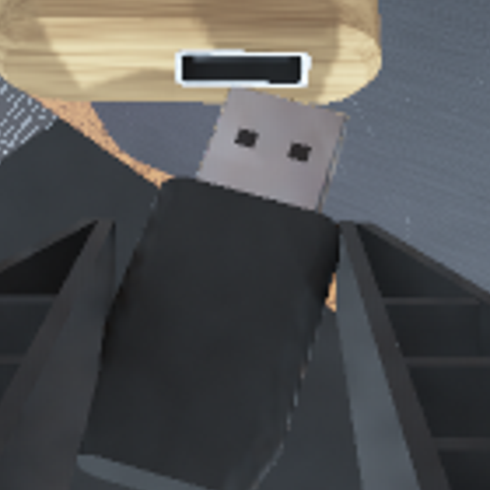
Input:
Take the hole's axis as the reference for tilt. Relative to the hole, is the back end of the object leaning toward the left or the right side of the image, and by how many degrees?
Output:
Toward the left side, 17 degrees

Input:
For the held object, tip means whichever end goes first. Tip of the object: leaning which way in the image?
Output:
Right

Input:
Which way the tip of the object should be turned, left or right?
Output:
It should be turned to the left.

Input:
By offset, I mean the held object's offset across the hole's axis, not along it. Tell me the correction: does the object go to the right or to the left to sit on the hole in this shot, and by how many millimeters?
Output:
To the left, 4.7 millimeters

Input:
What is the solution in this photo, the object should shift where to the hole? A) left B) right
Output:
A
